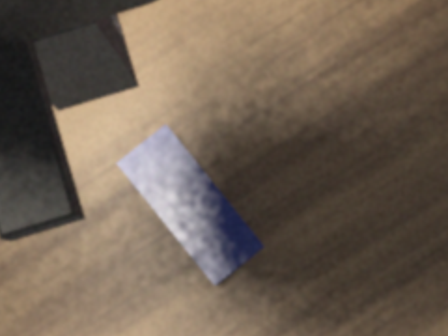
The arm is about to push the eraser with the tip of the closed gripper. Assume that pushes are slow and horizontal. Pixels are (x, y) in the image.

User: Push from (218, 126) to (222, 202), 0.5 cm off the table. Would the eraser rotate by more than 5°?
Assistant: Yes.
